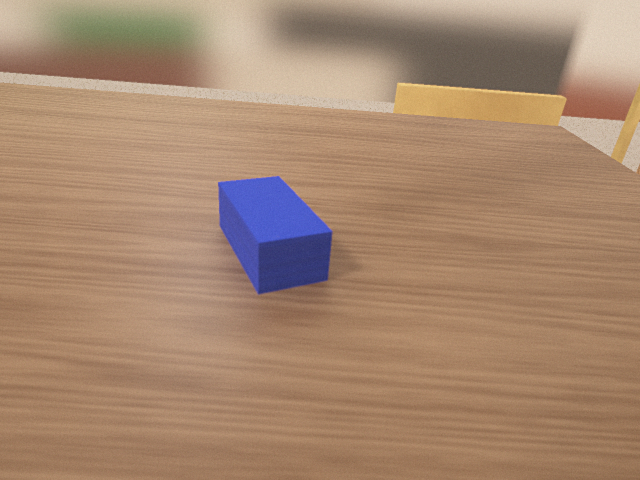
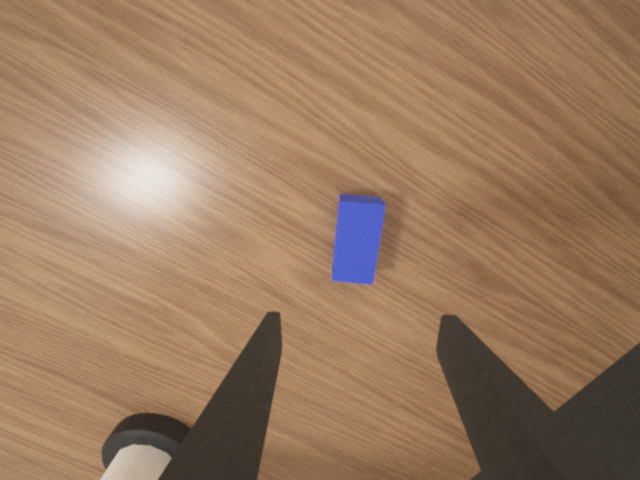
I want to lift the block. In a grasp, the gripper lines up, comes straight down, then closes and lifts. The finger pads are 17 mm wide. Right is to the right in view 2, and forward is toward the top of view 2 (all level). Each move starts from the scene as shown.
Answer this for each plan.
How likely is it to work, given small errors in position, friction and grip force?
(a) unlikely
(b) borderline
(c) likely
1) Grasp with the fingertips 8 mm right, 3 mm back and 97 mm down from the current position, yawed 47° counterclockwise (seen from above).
a
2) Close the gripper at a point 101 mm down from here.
c
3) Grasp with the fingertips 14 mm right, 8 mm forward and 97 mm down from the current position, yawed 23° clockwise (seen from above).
c
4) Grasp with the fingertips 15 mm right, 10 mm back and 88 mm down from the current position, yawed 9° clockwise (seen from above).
b
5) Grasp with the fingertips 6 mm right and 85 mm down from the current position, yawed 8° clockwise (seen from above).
a
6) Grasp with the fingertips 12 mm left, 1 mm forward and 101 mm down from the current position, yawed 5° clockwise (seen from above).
a
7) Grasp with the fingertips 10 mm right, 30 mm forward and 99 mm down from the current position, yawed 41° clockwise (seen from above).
a
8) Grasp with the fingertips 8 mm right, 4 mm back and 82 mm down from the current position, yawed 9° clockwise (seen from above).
a
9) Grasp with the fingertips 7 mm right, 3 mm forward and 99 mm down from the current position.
c
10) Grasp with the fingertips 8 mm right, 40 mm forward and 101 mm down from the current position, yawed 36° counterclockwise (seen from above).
a
